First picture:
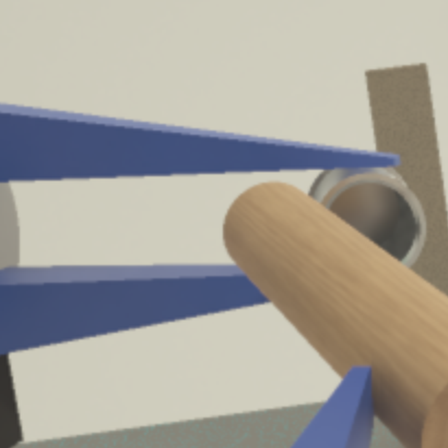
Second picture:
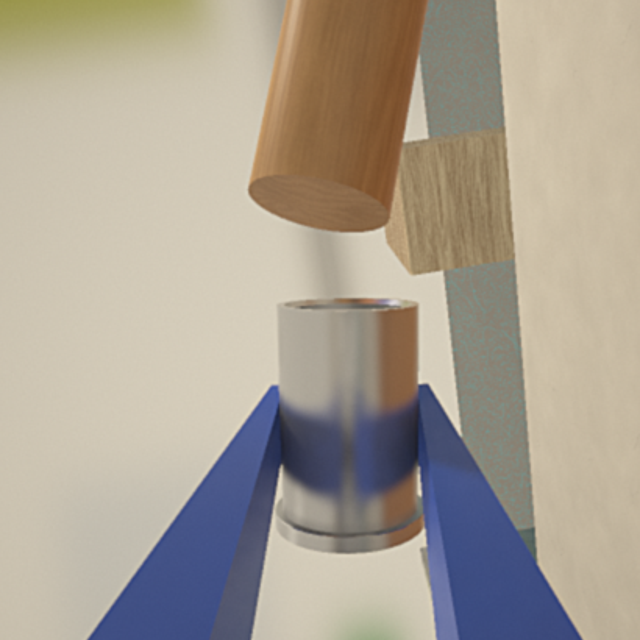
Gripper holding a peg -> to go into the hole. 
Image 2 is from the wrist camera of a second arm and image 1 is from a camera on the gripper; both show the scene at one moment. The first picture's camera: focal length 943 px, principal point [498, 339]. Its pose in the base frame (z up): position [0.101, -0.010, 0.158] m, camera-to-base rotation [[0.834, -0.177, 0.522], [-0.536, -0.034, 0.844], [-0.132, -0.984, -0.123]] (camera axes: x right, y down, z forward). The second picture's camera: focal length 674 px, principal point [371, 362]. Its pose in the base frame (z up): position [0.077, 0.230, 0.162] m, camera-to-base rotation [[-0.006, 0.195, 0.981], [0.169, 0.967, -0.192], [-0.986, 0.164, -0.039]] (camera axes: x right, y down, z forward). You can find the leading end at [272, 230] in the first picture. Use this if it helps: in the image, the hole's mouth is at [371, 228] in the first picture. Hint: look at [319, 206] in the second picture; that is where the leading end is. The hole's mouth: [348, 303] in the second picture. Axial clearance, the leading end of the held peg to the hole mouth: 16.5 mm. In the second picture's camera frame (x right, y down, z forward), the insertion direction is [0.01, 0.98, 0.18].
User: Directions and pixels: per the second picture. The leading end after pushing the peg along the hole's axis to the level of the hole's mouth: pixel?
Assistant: [321, 317]
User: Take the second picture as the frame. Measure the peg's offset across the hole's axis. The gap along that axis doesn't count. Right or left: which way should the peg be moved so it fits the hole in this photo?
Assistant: right
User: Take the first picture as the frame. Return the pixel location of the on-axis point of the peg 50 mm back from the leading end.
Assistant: [362, 310]
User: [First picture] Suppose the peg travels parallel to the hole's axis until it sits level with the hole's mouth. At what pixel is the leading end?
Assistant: [273, 220]
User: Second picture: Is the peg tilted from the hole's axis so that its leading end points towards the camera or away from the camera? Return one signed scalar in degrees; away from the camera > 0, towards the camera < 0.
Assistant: -18
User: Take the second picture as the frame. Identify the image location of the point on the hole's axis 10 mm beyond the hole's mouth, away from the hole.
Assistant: [347, 248]
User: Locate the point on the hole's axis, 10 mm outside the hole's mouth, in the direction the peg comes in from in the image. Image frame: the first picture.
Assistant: [374, 234]
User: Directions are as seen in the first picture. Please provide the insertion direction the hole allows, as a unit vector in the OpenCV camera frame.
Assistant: [-0.20, -0.24, 0.95]
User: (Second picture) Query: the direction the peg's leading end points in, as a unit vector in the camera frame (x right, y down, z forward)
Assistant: [-0.17, 0.98, -0.14]
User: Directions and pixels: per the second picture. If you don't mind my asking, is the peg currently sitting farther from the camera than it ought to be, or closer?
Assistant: closer
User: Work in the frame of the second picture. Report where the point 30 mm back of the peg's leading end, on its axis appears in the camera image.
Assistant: [354, 22]
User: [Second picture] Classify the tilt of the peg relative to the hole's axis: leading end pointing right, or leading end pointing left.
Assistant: left
